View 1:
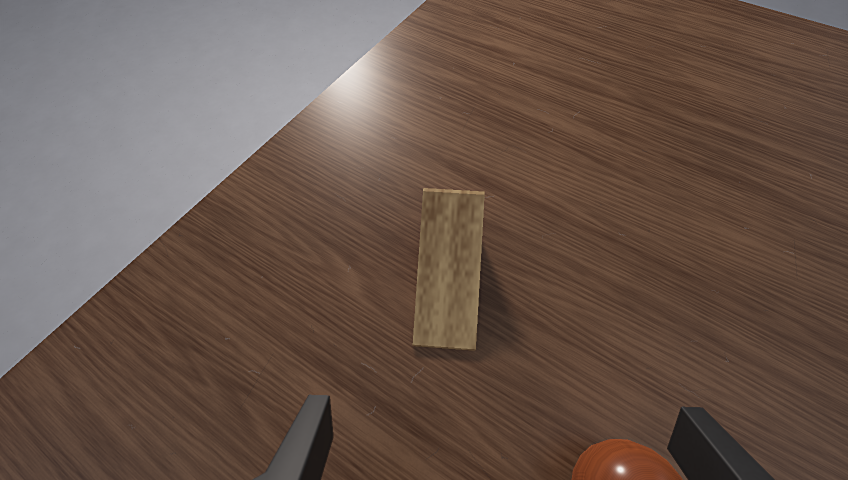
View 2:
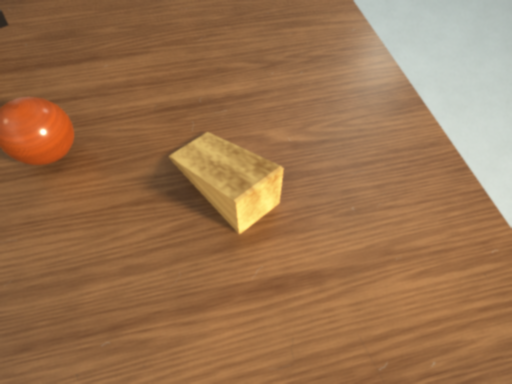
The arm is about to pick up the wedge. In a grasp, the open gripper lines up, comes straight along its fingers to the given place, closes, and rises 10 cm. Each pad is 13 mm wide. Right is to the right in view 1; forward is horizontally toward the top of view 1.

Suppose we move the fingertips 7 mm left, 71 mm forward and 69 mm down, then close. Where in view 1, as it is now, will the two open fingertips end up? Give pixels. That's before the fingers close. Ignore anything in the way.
(365, 268) and (528, 272)

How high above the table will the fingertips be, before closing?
25 mm

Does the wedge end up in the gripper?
No.
